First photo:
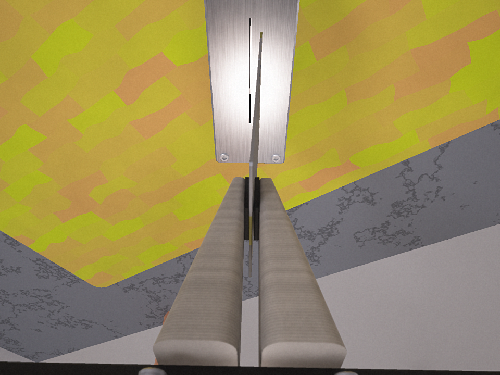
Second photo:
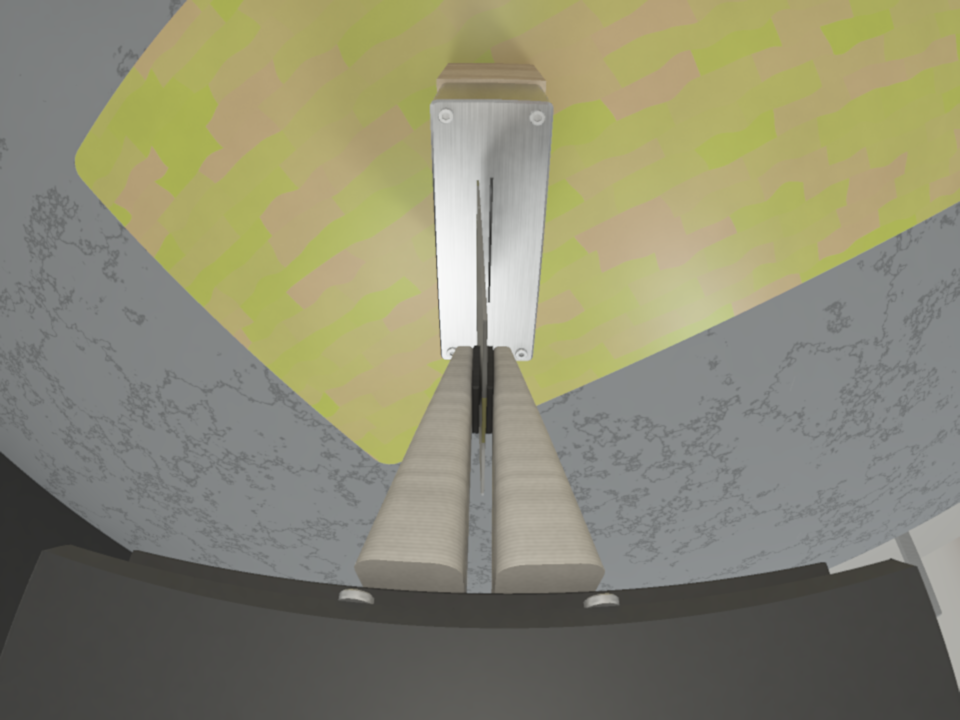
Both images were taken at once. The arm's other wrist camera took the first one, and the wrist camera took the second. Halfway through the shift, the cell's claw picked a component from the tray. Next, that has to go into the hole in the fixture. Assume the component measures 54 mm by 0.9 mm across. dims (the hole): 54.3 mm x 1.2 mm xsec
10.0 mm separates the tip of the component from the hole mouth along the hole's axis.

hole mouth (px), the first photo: (250, 76)
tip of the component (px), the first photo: (259, 89)
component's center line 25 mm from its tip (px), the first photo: (257, 118)
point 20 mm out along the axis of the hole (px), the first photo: (249, 95)
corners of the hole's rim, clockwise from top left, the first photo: (249, 20), (252, 20), (251, 121), (248, 121)
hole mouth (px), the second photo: (490, 244)
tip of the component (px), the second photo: (477, 251)
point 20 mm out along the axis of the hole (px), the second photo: (490, 270)
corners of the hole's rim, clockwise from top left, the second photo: (489, 180), (493, 180), (490, 300), (487, 300)
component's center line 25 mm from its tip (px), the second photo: (478, 285)
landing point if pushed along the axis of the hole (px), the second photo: (477, 238)
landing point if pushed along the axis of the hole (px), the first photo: (259, 80)
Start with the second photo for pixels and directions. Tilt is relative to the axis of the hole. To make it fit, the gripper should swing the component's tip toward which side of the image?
Right
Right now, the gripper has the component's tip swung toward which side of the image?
Left
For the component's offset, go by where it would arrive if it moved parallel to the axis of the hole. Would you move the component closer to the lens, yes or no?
No
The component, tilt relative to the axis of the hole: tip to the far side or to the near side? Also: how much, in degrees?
far side, 2°
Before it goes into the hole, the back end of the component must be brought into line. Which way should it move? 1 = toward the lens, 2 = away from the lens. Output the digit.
2
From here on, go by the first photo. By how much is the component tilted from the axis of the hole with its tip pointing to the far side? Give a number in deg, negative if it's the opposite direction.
-2
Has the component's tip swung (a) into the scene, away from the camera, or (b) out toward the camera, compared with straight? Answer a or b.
b
